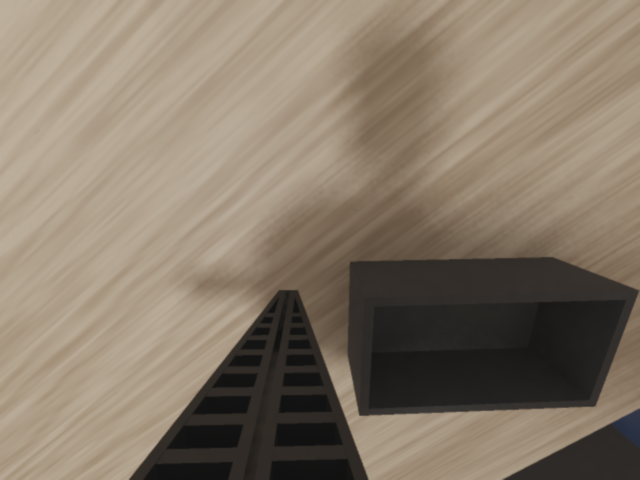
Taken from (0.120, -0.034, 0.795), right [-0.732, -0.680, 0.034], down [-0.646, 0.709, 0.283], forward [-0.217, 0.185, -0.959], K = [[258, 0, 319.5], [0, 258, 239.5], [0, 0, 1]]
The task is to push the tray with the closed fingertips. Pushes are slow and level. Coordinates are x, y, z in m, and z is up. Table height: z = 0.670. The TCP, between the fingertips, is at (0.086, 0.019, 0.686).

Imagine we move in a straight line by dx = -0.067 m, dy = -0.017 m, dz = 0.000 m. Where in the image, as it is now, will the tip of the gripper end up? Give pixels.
(409, 356)

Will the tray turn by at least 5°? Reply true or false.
true

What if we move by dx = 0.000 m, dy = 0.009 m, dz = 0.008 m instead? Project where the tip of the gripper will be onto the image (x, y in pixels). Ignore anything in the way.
(273, 325)
